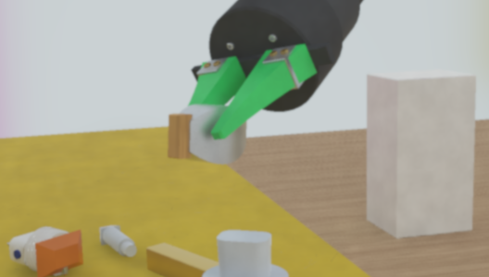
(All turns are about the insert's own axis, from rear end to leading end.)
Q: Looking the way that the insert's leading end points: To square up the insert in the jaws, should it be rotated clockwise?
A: yes
